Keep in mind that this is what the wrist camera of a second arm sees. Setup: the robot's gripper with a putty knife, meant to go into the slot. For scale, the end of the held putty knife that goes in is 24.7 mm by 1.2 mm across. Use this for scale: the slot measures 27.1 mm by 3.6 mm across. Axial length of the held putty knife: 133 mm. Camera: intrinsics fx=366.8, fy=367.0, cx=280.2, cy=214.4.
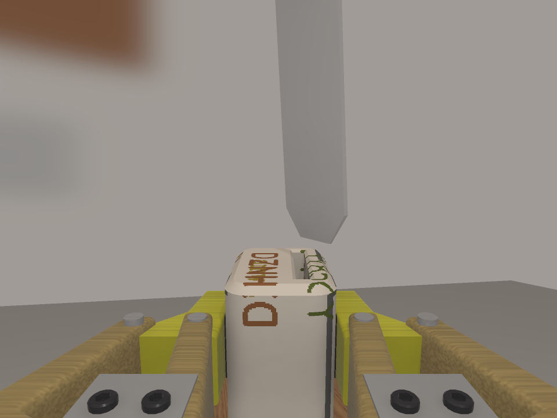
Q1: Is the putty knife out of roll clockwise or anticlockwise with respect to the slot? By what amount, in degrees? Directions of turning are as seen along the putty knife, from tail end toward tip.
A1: 34° anticlockwise
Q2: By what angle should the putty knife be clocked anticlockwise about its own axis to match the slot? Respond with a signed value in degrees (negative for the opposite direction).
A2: -34
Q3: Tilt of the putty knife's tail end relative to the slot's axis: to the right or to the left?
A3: left
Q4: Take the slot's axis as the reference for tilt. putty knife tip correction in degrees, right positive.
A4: -3
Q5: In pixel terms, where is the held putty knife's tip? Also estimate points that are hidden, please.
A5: [315, 240]
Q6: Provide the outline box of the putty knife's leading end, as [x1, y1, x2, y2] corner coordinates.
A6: [300, 236, 331, 244]
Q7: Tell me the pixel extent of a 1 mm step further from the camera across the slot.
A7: 1.0
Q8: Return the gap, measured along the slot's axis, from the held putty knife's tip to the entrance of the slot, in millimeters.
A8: 7
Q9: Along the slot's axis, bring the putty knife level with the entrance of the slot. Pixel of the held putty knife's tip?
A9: [314, 263]
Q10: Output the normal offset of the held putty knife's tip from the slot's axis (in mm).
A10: 4
